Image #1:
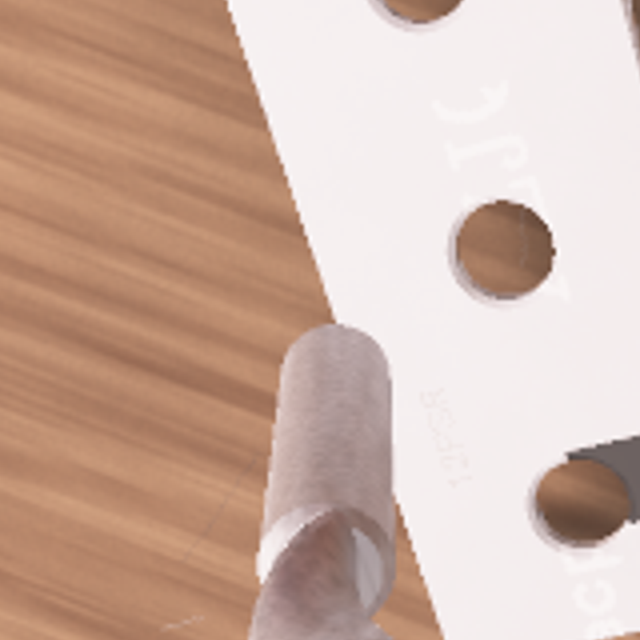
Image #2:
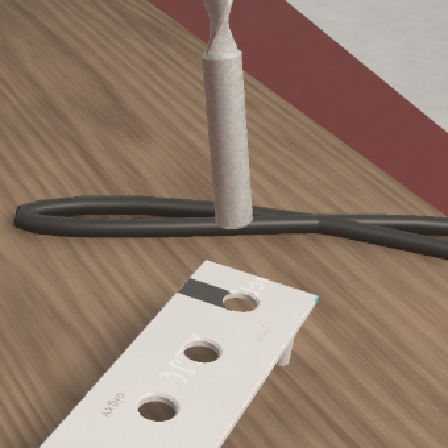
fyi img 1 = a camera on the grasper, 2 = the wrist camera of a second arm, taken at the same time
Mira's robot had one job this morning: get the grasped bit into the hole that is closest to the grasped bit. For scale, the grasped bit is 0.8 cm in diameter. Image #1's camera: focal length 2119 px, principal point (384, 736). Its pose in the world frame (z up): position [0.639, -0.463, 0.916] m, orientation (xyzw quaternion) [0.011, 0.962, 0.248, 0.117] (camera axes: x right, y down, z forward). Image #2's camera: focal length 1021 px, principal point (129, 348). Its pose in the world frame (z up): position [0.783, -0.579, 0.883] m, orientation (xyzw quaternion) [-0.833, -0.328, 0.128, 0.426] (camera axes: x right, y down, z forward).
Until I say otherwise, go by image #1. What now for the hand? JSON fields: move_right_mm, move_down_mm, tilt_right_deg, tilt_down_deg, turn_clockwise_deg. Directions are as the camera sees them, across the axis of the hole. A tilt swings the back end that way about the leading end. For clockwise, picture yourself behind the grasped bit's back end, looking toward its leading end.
{"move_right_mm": 5.7, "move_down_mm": 1.9, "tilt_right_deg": -13, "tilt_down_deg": 2, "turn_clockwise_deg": 0}
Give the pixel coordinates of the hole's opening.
(503, 253)
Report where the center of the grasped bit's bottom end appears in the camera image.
(336, 374)
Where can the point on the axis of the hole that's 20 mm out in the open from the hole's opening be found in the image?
(461, 323)
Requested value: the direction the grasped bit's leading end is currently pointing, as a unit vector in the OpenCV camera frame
[-0.01, -0.46, 0.89]
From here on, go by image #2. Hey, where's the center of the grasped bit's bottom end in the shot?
(234, 223)
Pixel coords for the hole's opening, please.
(201, 349)
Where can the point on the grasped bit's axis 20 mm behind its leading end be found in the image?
(227, 134)
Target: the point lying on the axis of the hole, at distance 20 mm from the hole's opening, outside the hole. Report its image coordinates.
(211, 281)
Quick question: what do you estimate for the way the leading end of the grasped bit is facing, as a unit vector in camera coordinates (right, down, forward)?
[0.12, 0.86, 0.49]
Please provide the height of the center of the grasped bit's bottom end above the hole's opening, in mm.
39.1
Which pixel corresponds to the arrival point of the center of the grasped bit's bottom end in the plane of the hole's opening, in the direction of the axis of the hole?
(213, 363)
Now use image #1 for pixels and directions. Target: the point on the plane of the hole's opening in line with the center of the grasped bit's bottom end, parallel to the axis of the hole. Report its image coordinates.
(441, 227)
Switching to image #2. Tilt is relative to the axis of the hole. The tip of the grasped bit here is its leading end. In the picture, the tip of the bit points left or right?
right
